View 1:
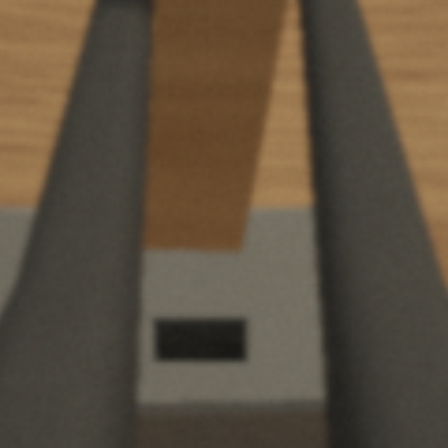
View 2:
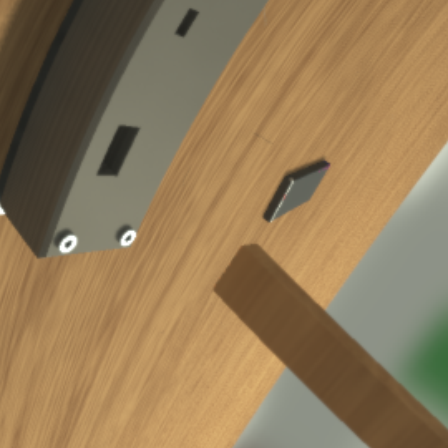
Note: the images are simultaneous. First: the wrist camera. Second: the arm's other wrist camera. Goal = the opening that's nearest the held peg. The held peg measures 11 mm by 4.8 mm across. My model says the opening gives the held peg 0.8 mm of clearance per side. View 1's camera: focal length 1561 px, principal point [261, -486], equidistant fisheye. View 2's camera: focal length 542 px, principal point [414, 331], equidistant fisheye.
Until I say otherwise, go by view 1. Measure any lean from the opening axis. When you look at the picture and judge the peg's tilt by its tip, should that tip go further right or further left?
The tip should go further right.
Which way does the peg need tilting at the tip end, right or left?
Right
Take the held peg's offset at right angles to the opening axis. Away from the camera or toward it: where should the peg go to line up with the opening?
Away from it
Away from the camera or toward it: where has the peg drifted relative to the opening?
Toward it
